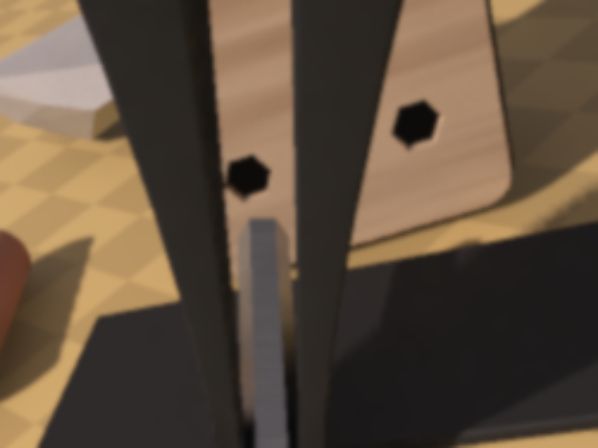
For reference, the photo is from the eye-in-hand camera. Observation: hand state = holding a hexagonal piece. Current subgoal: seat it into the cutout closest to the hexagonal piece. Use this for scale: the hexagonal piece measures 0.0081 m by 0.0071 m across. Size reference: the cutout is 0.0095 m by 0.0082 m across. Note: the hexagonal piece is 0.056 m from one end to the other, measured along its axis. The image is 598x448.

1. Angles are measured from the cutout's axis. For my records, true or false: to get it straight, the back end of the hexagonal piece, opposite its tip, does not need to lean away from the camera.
True
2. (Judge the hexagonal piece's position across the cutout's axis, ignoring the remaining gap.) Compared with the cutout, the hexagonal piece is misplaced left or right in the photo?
Right
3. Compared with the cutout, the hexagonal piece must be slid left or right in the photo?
Left
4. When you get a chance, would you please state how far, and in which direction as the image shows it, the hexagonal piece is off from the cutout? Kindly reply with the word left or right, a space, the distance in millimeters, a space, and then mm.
right 2.7 mm
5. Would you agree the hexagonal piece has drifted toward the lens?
Yes
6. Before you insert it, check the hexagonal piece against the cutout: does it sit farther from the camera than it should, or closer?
Closer
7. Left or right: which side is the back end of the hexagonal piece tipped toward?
Right
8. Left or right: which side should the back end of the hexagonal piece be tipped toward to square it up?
Left
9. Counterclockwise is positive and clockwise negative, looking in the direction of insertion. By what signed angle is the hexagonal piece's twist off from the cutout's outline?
-17°
